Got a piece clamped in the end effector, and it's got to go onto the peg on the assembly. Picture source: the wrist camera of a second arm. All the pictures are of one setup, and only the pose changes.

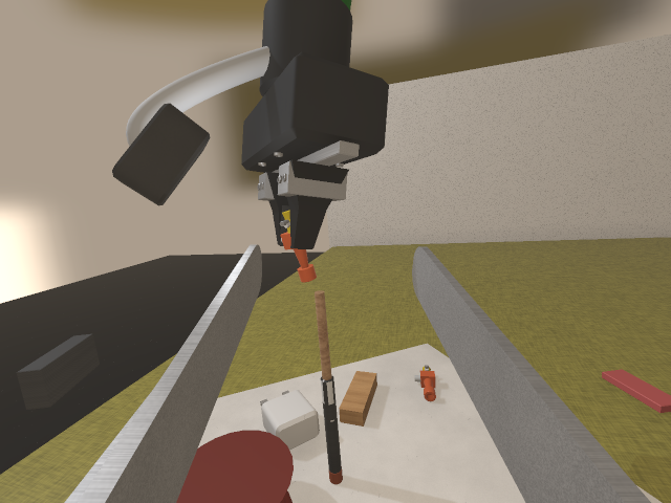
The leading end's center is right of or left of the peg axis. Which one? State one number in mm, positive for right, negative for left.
-6.0

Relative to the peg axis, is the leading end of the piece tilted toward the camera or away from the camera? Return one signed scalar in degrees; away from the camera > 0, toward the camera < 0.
+2

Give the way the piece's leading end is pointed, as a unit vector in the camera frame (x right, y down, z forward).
[0.27, 0.94, 0.21]

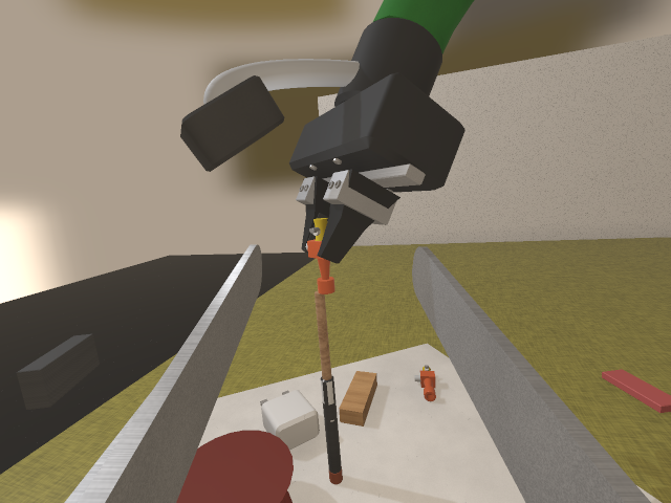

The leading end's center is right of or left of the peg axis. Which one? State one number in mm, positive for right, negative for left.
+4.6

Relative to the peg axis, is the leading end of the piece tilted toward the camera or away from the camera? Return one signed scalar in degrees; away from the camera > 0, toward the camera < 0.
0

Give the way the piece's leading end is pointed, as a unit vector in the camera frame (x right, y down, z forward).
[0.08, 0.98, 0.17]

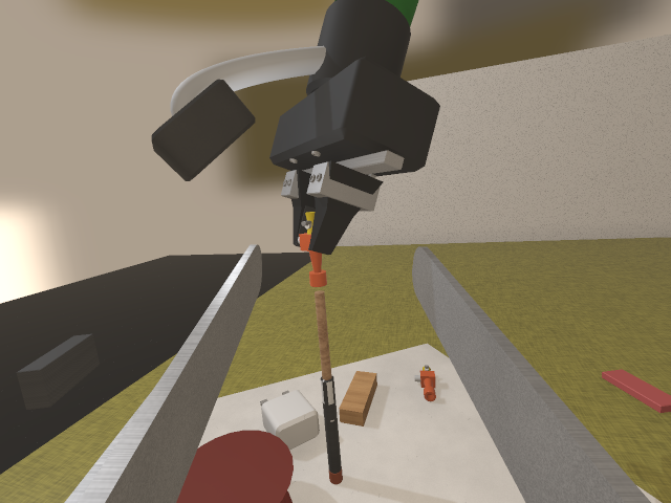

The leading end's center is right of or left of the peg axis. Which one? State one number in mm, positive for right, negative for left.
0.0

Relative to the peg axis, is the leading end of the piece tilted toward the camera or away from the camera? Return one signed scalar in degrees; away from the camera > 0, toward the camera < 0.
0

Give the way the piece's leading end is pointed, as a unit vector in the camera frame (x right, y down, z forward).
[0.08, 0.98, 0.17]

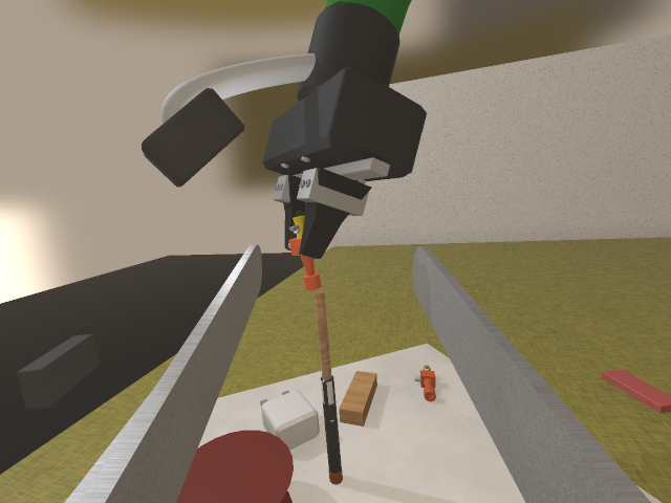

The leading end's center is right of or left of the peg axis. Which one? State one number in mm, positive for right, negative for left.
-3.5

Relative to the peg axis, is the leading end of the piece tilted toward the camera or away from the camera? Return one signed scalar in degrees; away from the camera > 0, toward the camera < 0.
-2

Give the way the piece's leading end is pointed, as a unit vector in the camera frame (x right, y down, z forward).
[0.19, 0.97, 0.15]

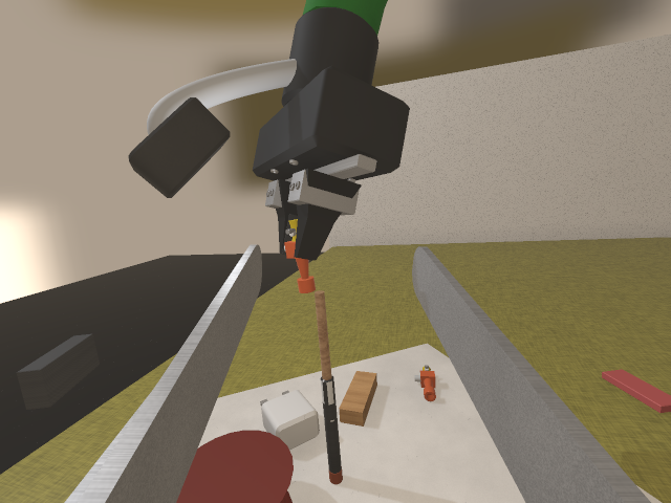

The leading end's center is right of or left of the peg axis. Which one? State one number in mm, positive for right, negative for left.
-7.5

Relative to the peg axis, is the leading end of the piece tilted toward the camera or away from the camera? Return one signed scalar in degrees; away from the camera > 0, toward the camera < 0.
-2

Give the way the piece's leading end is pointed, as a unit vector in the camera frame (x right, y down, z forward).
[0.15, 0.98, 0.15]

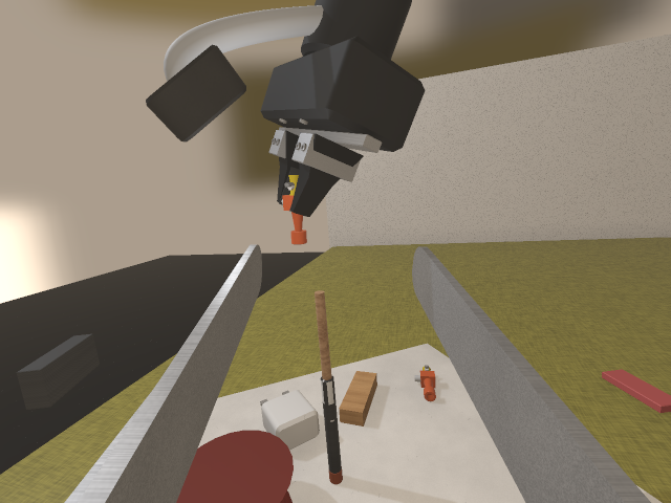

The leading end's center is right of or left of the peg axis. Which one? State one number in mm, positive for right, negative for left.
-10.2

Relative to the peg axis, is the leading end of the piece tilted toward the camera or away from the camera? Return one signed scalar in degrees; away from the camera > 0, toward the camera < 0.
+3

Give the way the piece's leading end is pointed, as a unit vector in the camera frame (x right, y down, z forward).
[0.04, 0.97, 0.22]

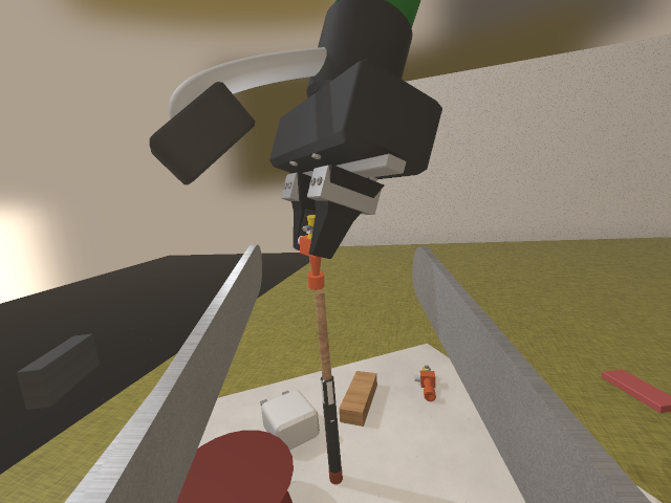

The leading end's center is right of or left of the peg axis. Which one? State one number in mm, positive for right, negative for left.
-1.6

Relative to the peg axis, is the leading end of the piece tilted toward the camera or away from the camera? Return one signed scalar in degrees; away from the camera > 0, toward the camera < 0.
+10

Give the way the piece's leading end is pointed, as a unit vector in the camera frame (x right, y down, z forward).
[0.02, 0.94, 0.33]

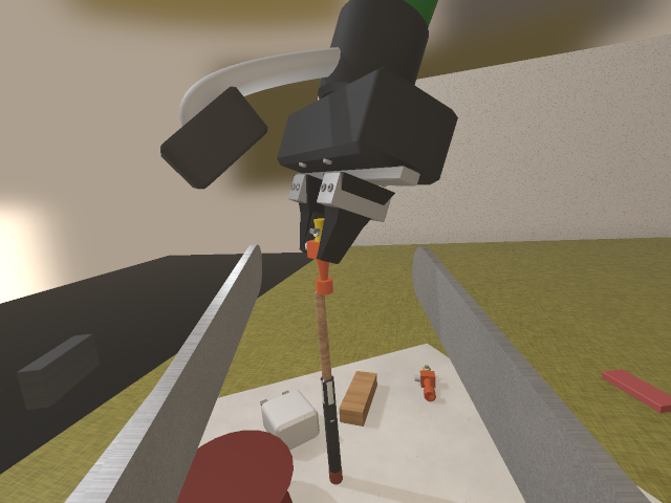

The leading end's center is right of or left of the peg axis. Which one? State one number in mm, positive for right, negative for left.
+3.5

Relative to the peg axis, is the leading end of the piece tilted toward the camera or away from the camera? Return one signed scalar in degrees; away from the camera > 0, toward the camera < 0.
+3

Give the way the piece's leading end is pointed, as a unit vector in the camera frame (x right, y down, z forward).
[0.05, 0.97, 0.22]
